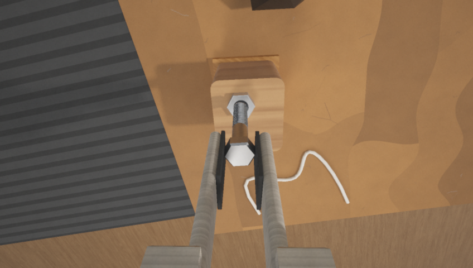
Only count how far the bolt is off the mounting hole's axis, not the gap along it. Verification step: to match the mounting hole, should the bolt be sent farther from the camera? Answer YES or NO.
YES
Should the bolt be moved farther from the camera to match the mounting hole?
Yes
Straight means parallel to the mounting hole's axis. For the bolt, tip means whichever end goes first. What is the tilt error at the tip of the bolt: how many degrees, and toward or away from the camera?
5° toward the camera
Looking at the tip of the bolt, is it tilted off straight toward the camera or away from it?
Toward
